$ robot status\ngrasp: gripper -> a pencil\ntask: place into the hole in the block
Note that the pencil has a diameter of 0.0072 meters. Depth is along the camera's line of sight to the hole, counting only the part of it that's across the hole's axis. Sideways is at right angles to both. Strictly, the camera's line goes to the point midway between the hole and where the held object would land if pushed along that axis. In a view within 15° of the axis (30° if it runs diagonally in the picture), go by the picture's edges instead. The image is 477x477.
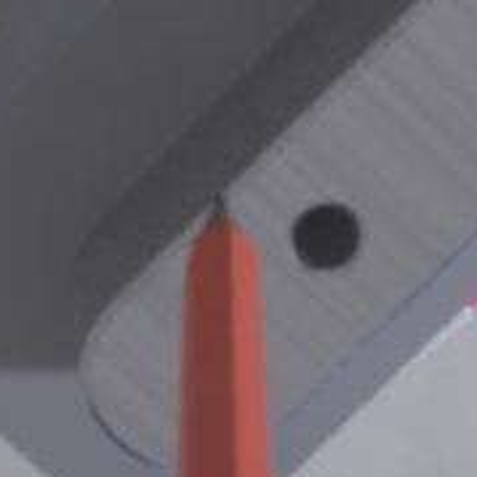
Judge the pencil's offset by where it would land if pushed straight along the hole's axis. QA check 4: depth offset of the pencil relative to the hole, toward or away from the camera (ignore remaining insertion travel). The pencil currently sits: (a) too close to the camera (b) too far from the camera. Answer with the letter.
a
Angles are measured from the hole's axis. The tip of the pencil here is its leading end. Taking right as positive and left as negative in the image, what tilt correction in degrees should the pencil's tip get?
-6°
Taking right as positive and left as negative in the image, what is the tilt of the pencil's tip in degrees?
6°
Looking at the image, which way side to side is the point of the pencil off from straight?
Right
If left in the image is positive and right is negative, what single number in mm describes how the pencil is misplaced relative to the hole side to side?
+8.9 mm
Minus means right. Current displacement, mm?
8.9 mm
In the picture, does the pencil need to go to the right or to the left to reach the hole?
It needs to go to the right.
